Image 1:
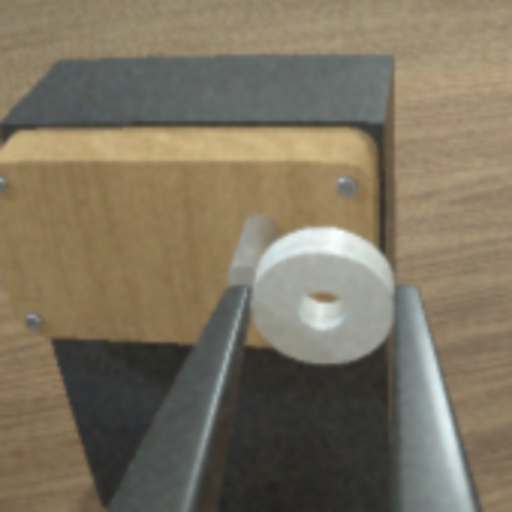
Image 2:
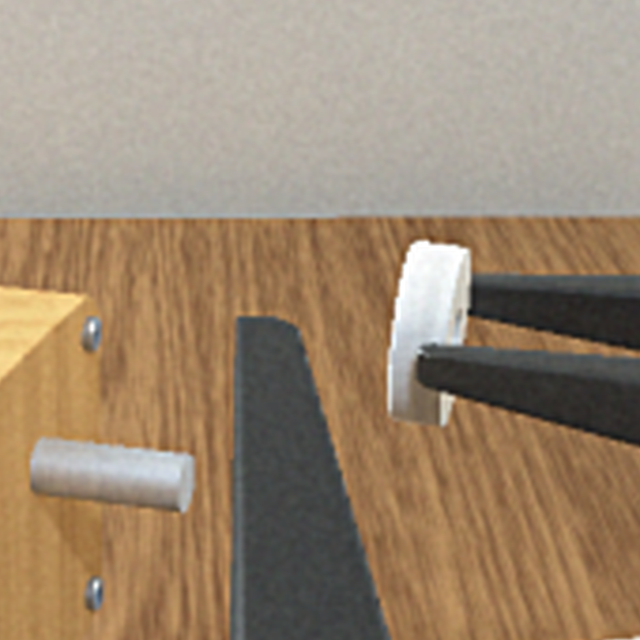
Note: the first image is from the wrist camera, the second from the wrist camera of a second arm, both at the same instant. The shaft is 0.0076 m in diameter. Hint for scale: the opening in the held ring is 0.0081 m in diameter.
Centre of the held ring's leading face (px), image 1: (324, 284)
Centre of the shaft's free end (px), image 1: (244, 281)
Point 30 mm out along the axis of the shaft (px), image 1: (214, 376)
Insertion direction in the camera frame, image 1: [0.04, -0.55, 0.83]
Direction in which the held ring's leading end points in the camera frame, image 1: [0.00, -0.60, 0.80]
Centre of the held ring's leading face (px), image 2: (403, 331)
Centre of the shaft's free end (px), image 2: (186, 483)
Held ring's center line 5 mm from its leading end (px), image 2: (441, 336)
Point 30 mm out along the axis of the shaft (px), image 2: (414, 511)
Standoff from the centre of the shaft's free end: 23.9 mm
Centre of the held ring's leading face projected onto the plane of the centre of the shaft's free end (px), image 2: (229, 313)
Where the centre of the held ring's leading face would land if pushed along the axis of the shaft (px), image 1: (339, 213)

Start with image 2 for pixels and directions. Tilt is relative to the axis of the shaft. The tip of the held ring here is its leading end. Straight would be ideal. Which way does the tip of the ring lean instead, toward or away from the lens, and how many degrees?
Toward the lens, 3°

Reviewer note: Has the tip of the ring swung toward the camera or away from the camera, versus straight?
The tip has swung 3° toward the camera.

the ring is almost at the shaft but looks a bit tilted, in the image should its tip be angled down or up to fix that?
its tip should be angled down.

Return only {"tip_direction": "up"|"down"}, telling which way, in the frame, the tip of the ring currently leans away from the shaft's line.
{"tip_direction": "up"}

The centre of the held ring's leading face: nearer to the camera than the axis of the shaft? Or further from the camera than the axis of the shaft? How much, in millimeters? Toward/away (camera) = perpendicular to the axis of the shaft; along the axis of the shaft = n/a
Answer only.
12.3 mm further

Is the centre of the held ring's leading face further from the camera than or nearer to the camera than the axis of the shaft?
Further

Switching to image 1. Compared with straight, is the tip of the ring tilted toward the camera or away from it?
The tip is tilted 2° toward the camera.

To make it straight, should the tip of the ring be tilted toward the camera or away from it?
The tip should be tilted 2° away from the camera.
